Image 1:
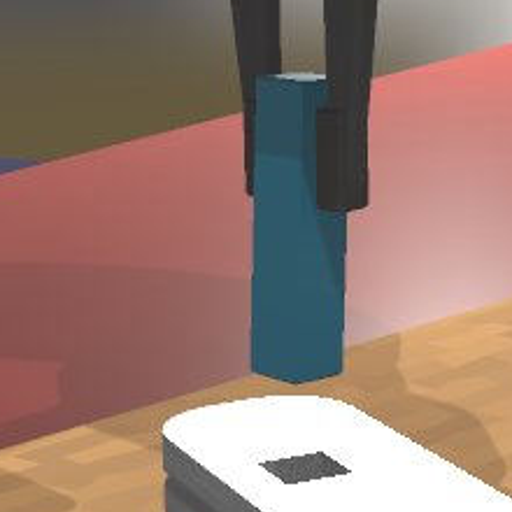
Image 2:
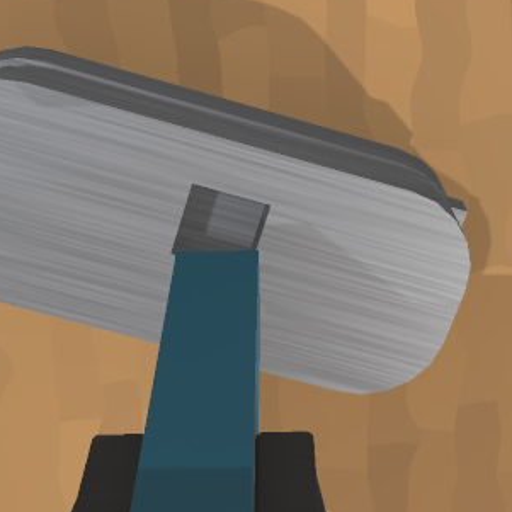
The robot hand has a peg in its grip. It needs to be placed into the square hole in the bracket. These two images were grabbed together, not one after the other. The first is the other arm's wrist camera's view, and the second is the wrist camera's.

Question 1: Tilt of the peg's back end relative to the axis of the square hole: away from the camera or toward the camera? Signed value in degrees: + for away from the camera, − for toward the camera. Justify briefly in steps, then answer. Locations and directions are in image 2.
Tip at [219, 283]
30 mm back along its center line: [204, 447]
If it were straight, that would be at [205, 433]
The difference has a component of 14.1 px away from the camera
At about 7.71 px/mm, that's 14.1 / 7.71 = 1.8 mm
Its back end leans asin(1.8 / 30) = 3° that way, so its tip points toward the camera
Answer: 3
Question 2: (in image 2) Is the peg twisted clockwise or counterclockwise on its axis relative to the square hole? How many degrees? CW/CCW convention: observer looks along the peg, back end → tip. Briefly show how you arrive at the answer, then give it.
Across its tip, its midline runs from [183, 283] to [255, 282]
Matched to the square hole, that would run from [184, 274] to [253, 292]
So it's rolled about 18° counterclockwise
Answer: Counterclockwise, 18°
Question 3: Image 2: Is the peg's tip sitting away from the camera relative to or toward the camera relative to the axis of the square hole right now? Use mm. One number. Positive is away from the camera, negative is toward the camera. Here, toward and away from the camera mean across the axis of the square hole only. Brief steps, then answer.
Image 2: tip at [219, 283], square hole at [220, 229]
Image 1: tip at [296, 374], square hole at [304, 467]
Let g be the gap along the axis, d the offset away from image 2's camera, and s the offset to the right in image 2
s ≈ 0.6 mm
In image 2 it looks 7.3 mm out along the axis: 0.48 g + 0.88 d = 7.3
In image 1 it looks 16.0 mm out along the axis: 0.94 g + 0.2 d + 0.27 s = 16.0
Solving: g = 17.1 mm, d = -1.0 mm
Answer: -1.0
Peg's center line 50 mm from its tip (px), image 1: [303, 85]
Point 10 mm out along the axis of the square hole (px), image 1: [303, 413]
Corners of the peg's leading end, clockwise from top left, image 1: [254, 373], [296, 364], [337, 375], [295, 385]
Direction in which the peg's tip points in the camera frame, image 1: [-0.02, 0.99, 0.16]
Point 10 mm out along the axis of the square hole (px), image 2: [217, 262]
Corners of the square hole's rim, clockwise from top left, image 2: [192, 183], [271, 205], [247, 275], [170, 254]
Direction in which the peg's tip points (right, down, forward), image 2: [0.02, -0.33, 0.94]
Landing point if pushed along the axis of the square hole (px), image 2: [224, 224]
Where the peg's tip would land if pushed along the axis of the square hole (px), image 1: [298, 468]
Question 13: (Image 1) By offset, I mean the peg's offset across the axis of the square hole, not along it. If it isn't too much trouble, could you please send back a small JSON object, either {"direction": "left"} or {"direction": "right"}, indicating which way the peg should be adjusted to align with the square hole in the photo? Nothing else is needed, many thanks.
{"direction": "right"}
